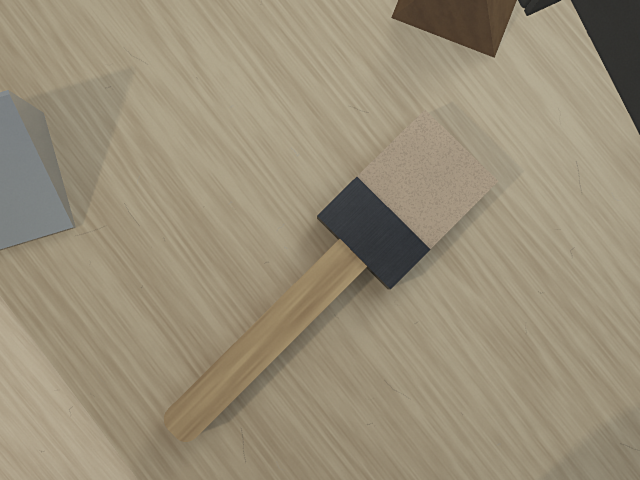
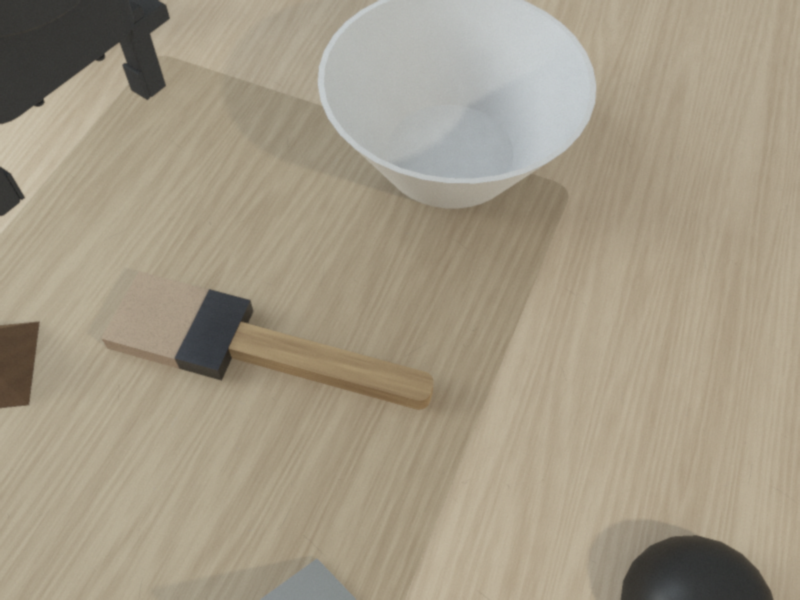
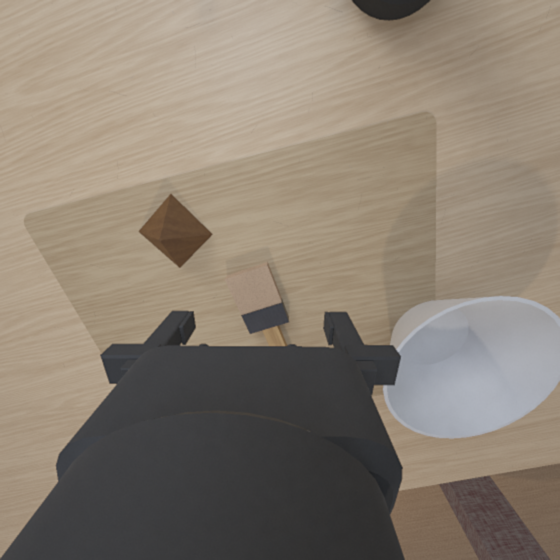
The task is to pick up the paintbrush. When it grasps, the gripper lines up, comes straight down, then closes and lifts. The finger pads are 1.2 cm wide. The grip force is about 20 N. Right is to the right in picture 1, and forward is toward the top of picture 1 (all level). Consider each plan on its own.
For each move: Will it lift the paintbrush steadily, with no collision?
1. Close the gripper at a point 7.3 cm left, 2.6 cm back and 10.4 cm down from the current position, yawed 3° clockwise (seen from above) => No
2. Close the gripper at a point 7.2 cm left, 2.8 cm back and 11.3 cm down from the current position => Yes
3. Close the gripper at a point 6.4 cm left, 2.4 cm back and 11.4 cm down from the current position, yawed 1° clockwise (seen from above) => Yes
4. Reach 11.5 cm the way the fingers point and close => No
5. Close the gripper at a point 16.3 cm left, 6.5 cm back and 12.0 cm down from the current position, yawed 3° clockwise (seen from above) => No
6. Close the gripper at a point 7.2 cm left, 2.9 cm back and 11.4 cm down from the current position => Yes
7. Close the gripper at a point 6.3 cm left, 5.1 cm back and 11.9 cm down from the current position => No
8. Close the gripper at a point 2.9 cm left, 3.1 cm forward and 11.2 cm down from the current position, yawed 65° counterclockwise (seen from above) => No
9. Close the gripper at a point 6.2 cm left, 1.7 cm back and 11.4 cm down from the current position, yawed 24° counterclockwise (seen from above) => Yes
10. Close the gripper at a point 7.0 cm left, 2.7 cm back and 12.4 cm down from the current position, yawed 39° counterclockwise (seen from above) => No
